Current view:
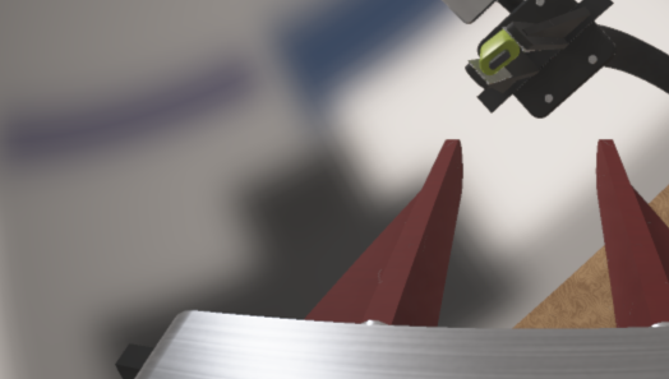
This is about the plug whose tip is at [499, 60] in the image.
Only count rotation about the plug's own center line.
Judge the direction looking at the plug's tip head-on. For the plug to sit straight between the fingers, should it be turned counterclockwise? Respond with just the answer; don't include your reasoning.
yes
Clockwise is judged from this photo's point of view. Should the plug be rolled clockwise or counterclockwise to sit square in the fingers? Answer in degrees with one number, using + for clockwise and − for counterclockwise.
-6
